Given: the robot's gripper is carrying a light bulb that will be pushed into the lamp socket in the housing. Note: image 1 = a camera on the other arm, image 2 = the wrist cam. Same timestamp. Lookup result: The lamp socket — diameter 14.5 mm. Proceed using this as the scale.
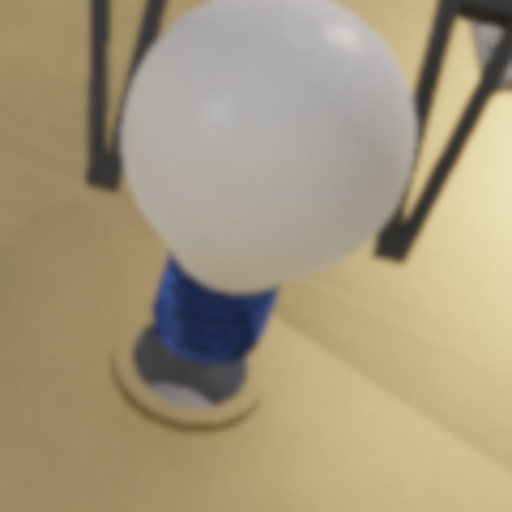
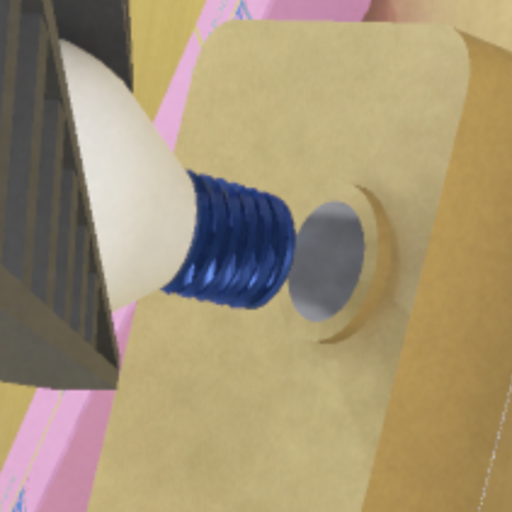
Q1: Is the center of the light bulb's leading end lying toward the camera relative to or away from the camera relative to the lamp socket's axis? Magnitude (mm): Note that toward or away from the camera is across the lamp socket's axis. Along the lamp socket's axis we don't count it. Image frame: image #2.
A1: away, 0.7 mm

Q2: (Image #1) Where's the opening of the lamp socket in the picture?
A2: (190, 361)

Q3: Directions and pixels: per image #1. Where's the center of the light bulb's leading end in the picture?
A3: (206, 323)

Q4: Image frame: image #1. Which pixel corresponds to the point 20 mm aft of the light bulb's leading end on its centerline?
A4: (243, 212)

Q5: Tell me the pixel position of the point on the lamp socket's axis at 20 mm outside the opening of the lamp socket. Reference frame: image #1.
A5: (224, 254)

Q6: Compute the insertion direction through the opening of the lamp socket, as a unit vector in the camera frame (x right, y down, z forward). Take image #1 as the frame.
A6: [-0.11, 0.61, 0.78]

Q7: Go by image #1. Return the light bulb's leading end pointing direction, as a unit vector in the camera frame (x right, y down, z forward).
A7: [-0.12, 0.62, 0.78]

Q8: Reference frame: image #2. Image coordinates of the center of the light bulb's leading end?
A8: (261, 252)

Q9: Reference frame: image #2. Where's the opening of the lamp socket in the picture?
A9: (324, 261)

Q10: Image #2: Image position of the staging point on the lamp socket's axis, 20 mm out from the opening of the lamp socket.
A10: (183, 225)

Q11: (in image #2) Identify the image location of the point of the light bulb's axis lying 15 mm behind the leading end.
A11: (151, 225)

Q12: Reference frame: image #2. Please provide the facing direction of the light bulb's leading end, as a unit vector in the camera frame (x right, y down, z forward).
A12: [0.77, 0.16, 0.62]

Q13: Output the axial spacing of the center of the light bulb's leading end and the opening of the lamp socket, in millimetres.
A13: 8.6 mm

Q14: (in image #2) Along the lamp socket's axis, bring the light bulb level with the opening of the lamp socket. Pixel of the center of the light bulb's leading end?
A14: (319, 267)

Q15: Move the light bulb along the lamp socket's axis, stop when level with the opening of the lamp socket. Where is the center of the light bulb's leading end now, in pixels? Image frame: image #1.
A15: (192, 367)
